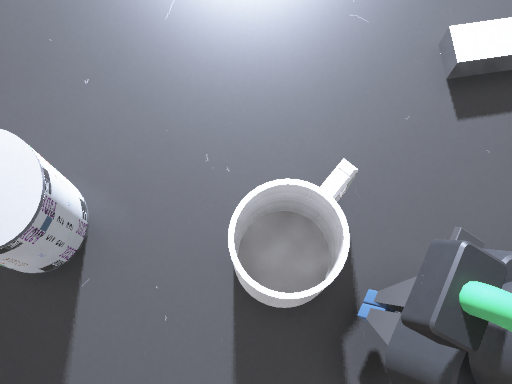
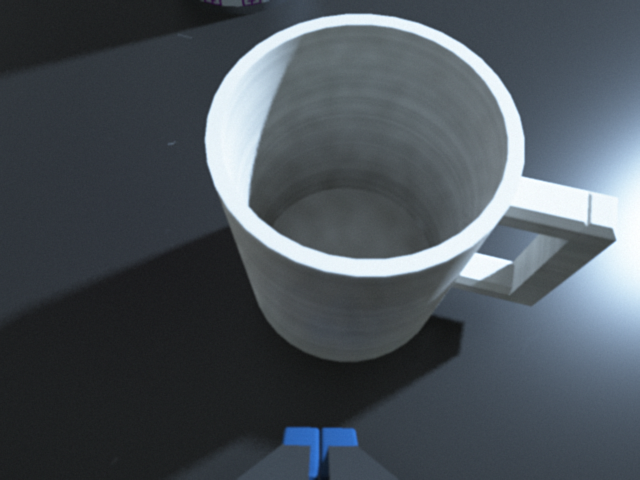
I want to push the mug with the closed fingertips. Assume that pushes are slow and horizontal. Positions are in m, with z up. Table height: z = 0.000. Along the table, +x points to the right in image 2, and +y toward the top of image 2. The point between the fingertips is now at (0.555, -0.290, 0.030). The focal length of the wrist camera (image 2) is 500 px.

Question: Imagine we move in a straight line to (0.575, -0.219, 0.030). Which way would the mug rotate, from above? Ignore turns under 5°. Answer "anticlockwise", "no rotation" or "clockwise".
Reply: no rotation

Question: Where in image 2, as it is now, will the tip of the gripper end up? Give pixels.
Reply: (377, 215)

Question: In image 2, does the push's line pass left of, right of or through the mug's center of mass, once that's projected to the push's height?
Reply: Through it
